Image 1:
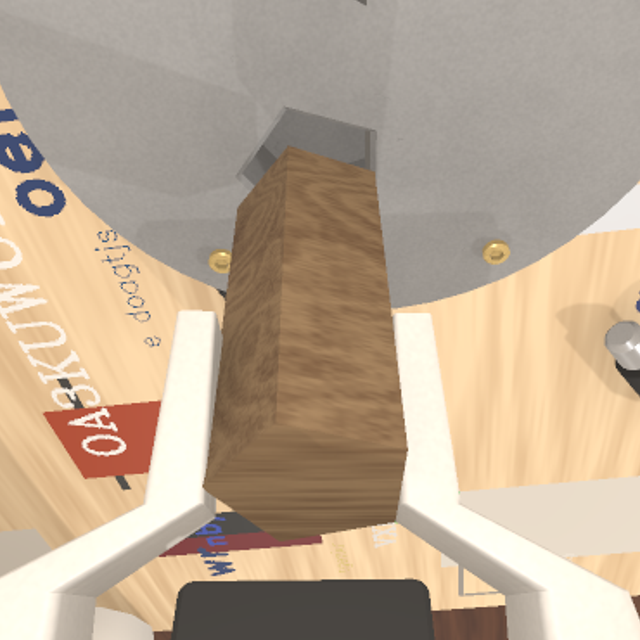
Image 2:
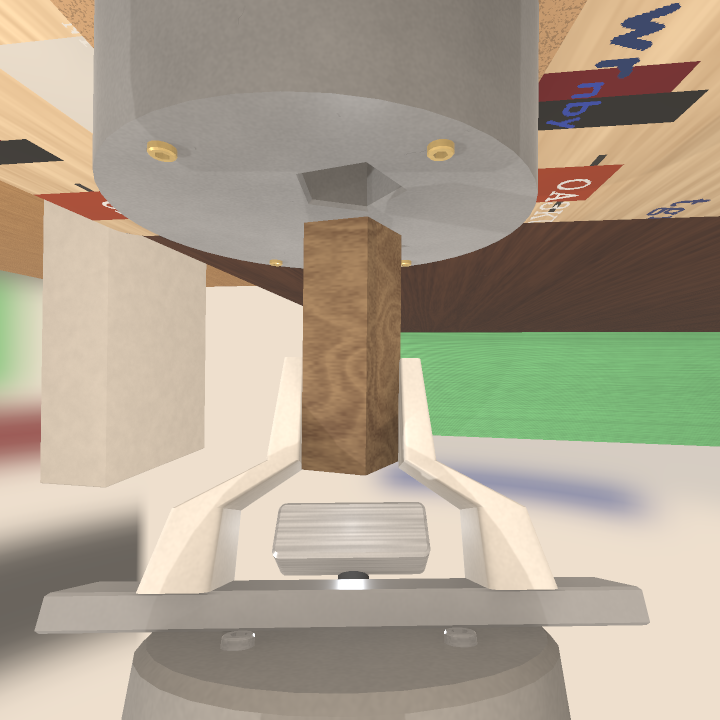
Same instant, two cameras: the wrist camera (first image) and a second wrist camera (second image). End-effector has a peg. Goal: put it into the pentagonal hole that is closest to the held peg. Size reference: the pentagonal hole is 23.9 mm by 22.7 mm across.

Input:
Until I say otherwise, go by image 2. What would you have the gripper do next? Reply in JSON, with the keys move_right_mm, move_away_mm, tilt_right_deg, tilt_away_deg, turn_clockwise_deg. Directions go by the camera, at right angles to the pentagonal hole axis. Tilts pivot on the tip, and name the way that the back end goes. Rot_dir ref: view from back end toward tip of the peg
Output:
{"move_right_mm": -0.2, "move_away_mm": 0.0, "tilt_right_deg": 0, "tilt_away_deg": 0, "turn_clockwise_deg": -3}

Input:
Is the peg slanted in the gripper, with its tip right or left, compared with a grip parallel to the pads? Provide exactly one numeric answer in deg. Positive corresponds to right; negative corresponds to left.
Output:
0
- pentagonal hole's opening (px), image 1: (312, 174)
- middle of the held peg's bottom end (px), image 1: (311, 208)
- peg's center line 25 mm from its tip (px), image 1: (312, 311)
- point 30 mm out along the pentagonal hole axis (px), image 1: (313, 285)
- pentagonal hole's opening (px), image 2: (349, 190)
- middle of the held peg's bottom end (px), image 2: (349, 234)
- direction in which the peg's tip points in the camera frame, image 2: [0.01, -1.00, 0.01]
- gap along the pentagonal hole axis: 10 mm
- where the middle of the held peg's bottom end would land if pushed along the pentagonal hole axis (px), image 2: (350, 190)
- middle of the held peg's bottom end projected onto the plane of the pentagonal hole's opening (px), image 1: (311, 174)
